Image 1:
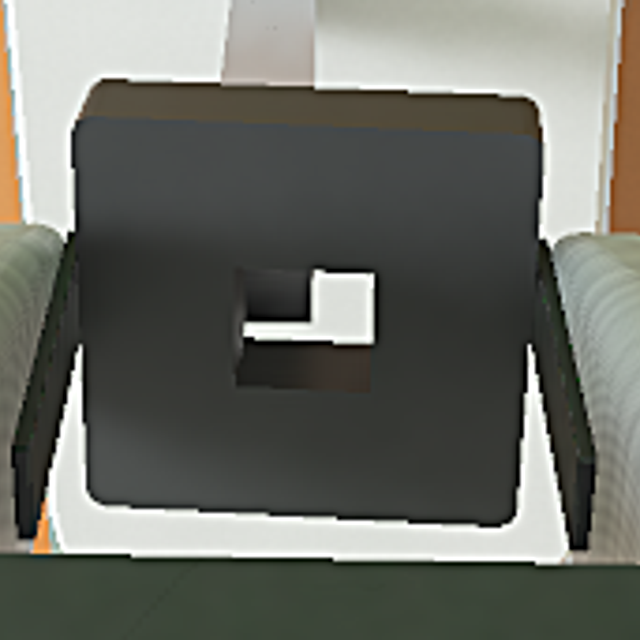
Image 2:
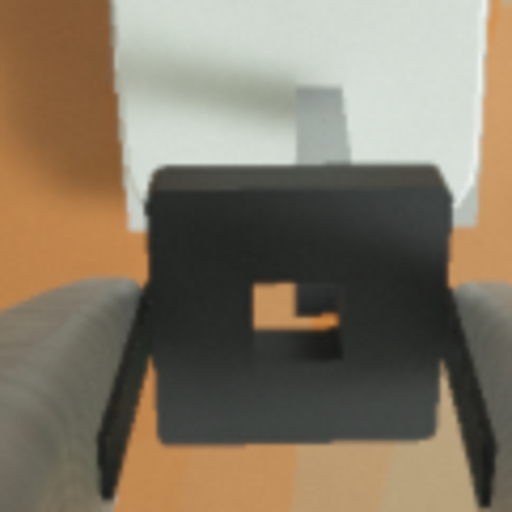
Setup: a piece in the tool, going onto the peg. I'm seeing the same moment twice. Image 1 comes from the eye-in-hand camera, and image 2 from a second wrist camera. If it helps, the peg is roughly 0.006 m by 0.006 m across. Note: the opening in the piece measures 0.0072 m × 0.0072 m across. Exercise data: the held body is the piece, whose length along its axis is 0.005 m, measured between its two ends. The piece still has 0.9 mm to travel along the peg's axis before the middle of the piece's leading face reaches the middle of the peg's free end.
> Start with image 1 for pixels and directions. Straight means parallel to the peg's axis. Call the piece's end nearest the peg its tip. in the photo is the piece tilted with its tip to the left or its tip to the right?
right
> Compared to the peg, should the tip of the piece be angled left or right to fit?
Left.
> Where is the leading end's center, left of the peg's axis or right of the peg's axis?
right
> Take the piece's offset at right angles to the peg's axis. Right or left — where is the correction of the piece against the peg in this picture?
Left
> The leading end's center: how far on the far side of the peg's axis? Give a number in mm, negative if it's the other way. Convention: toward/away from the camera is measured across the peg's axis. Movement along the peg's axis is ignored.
-0.1
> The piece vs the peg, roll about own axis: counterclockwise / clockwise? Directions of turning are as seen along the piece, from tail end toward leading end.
clockwise
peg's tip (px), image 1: (257, 276)
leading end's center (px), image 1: (309, 283)
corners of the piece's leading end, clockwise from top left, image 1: (87, 75), (542, 93), (513, 474), (102, 453)
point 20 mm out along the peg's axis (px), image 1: (244, 489)
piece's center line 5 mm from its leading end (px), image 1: (303, 330)
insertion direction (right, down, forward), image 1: [0.01, -0.44, 0.90]
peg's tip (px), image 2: (328, 285)
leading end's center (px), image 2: (295, 291)
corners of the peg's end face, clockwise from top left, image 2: (293, 255), (364, 254), (363, 315), (294, 316)
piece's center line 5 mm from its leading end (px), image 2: (298, 322)
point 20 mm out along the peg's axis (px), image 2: (336, 435)
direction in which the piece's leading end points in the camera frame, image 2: [-0.04, -0.36, 0.93]
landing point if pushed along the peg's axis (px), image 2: (295, 286)
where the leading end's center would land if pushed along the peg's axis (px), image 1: (309, 276)
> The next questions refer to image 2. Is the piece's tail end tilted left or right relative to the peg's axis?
right
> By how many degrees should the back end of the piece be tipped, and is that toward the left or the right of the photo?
3°, toward the left.
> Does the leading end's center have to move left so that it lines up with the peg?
no
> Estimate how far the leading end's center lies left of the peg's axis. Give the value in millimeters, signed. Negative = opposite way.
2.9
